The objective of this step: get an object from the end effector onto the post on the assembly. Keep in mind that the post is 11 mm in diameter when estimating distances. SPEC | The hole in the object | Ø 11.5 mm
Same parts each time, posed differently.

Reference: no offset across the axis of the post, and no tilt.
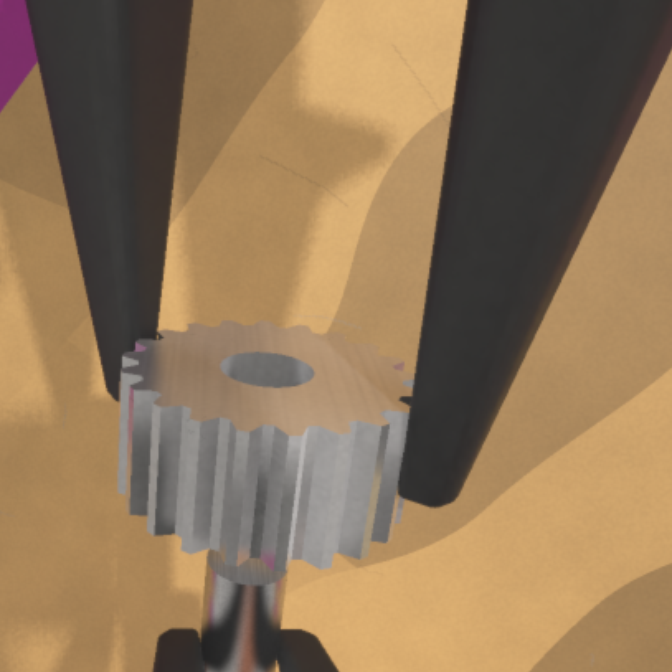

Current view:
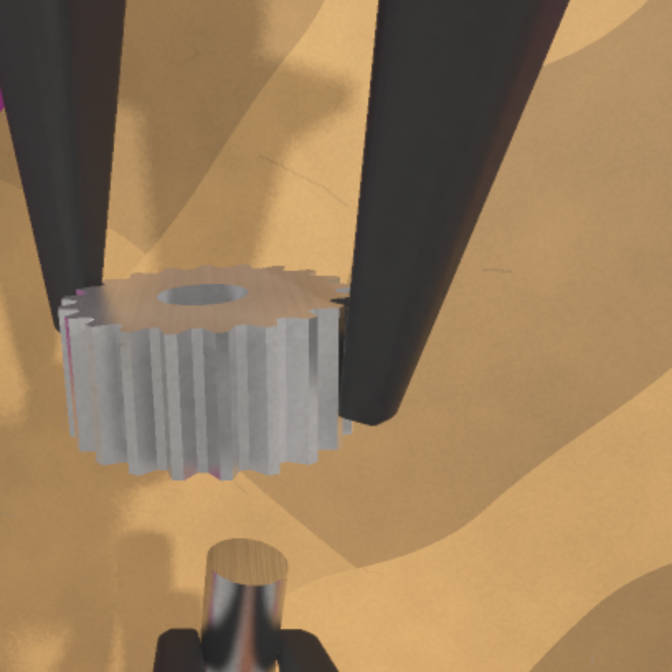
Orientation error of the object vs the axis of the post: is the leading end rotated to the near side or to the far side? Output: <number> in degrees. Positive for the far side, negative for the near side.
-4

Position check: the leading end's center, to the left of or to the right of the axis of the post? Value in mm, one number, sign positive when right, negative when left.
-6.9

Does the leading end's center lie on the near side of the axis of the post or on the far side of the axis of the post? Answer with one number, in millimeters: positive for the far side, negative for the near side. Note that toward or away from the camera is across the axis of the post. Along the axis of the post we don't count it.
1.5
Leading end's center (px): (207,421)
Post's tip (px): (247,560)
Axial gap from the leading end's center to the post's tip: 19.9 mm

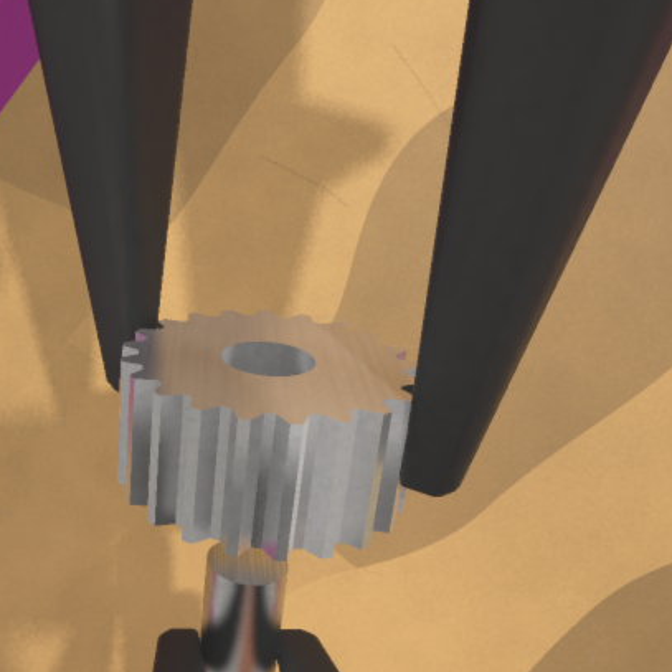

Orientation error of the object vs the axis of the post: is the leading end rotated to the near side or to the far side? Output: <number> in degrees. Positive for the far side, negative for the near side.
0

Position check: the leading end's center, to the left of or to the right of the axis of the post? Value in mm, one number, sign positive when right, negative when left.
0.0

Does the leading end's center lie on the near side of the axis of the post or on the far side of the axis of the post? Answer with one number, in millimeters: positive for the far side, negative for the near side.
0.0
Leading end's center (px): (255,479)
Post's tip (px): (247,560)
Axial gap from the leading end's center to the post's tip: 12.9 mm

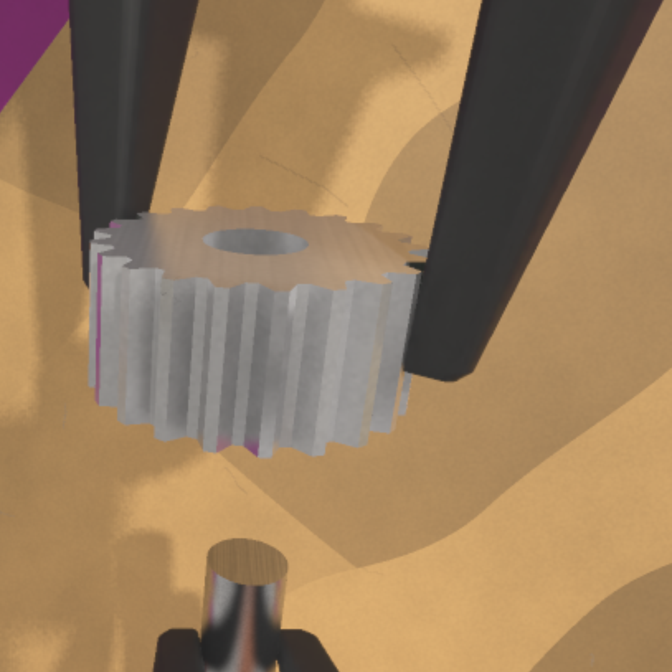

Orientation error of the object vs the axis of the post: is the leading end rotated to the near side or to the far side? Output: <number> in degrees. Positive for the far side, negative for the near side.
0

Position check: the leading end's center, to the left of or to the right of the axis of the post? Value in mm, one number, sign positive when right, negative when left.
-2.7

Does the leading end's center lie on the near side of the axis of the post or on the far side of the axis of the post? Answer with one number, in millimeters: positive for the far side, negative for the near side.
-6.7
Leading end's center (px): (242,383)
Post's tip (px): (247,560)
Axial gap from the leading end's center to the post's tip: 29.2 mm

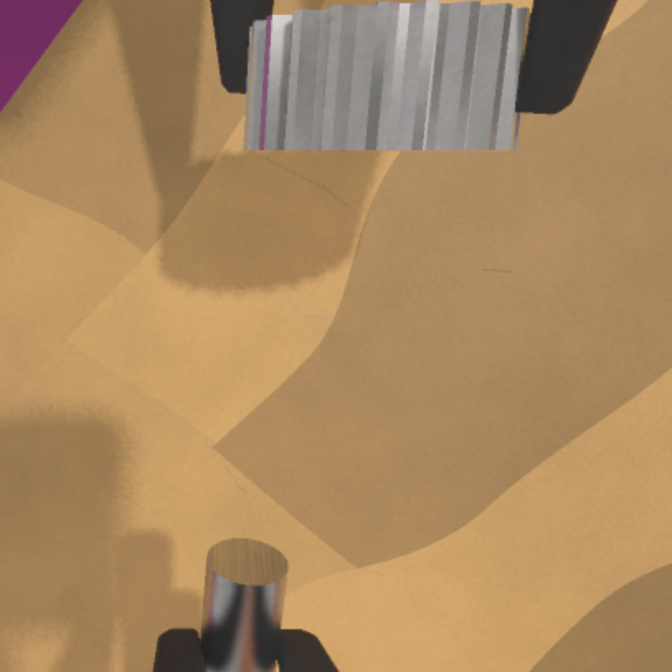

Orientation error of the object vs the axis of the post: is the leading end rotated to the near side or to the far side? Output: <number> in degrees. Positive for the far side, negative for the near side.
-8

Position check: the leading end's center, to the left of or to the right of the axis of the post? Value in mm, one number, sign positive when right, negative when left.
10.1

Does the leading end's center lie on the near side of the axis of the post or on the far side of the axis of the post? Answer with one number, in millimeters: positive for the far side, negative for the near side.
31.9
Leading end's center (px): (372,150)
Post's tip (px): (247,560)
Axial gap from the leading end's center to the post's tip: 51.1 mm

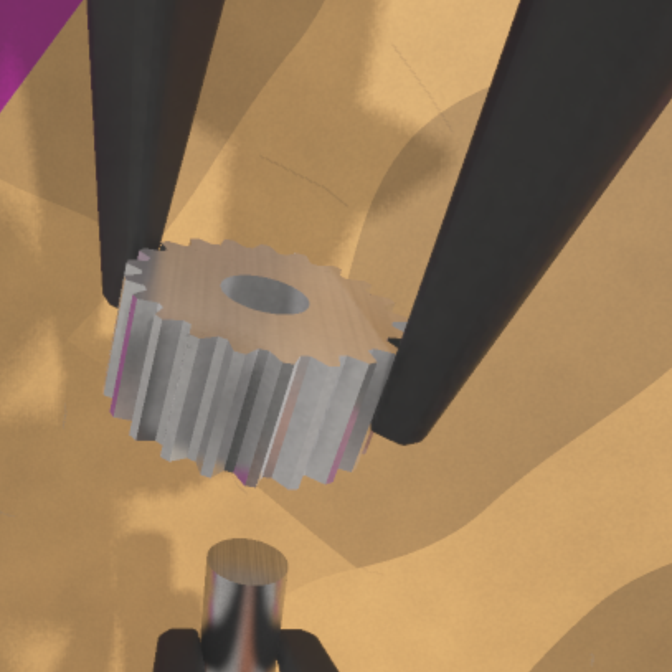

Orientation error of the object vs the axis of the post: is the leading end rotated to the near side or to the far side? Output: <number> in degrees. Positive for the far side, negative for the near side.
5

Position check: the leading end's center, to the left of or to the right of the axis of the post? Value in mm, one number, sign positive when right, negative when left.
-3.8

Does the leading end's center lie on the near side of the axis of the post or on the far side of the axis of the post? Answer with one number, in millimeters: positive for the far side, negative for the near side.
8.1
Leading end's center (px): (233,406)
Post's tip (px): (247,560)
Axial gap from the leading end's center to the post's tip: 19.4 mm

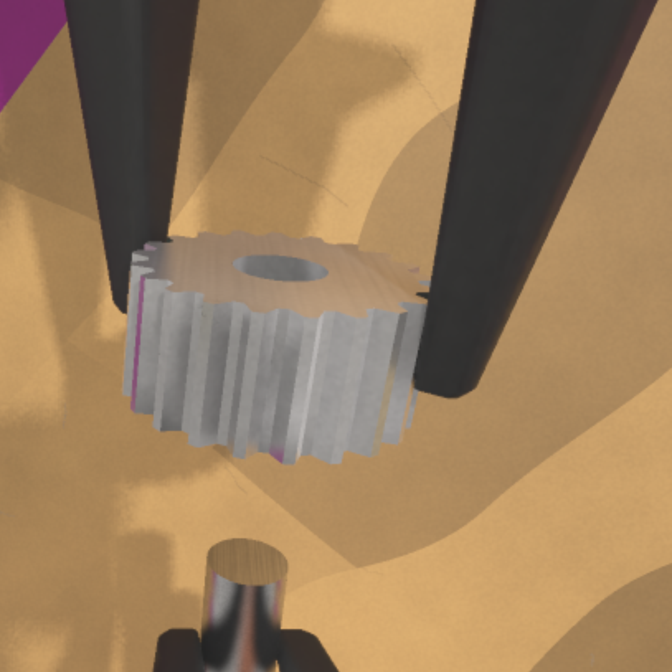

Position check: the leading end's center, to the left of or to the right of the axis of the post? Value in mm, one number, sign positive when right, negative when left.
-0.3

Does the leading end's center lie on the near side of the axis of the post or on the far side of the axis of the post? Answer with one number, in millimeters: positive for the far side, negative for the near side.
2.7
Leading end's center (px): (261,395)
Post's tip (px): (247,560)
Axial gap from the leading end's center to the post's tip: 23.7 mm

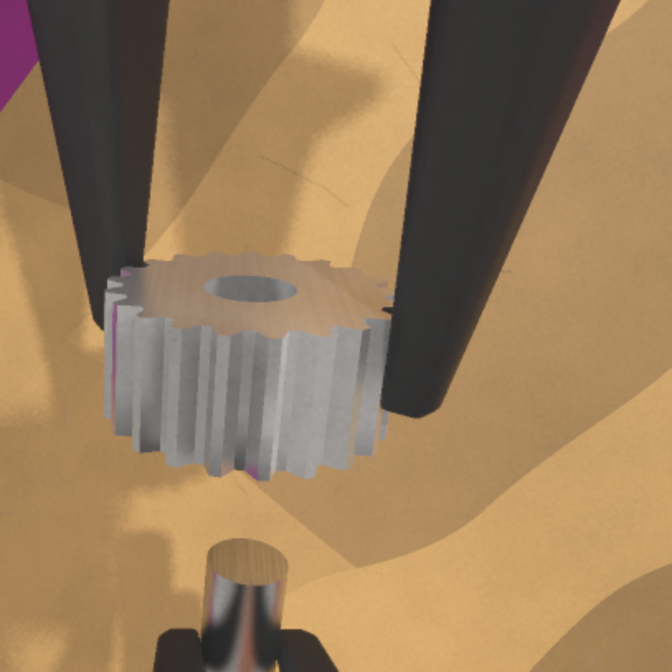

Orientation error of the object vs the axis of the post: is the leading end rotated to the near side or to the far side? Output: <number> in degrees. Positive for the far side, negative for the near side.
0

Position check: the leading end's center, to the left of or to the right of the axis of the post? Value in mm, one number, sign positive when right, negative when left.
-2.7

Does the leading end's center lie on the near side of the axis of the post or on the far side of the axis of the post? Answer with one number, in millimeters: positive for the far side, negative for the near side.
3.6
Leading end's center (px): (240,412)
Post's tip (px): (247,560)
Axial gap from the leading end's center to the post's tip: 20.6 mm
